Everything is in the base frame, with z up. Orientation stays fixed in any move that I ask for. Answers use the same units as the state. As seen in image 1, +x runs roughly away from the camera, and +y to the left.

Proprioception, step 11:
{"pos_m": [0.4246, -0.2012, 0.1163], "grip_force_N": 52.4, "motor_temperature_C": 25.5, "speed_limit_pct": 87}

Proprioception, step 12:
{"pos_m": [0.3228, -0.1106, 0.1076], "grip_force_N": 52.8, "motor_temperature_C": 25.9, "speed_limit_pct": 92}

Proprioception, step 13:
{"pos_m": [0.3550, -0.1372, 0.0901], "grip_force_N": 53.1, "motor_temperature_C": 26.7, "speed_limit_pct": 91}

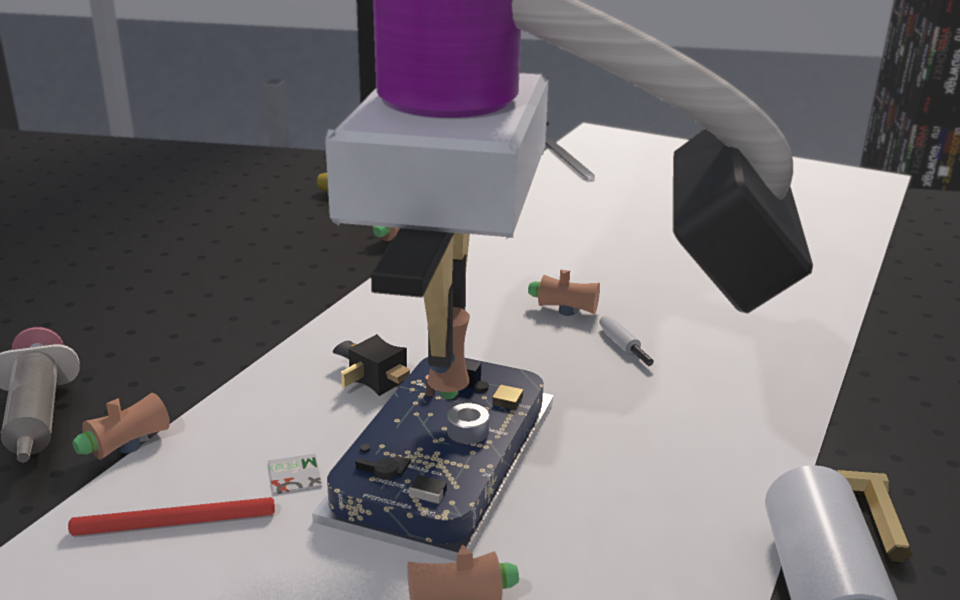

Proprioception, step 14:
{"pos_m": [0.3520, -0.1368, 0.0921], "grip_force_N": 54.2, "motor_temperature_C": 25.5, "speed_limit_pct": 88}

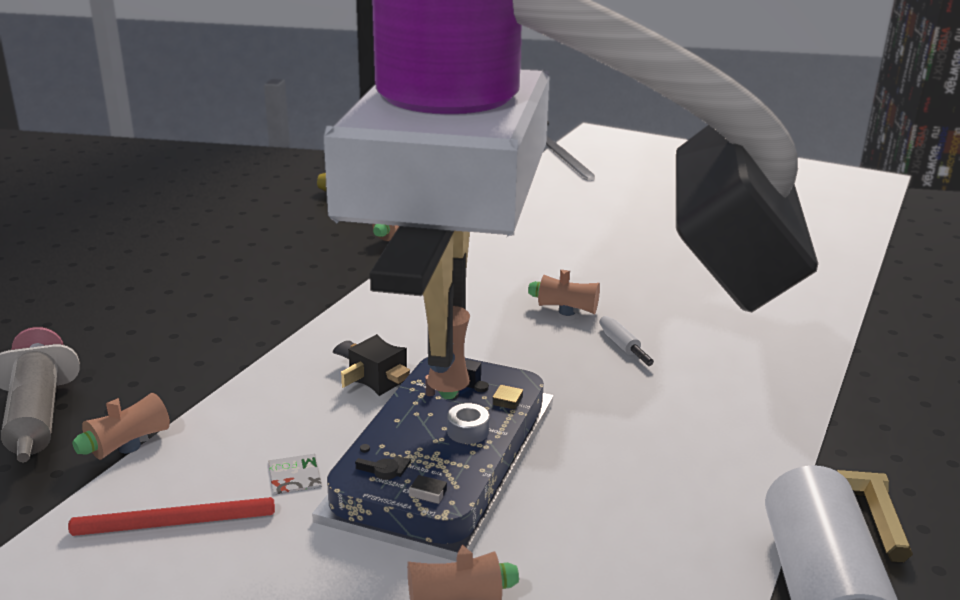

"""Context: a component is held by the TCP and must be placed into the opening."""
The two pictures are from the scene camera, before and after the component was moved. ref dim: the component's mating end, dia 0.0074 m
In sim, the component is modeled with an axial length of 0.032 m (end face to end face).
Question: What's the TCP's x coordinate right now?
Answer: 0.3520
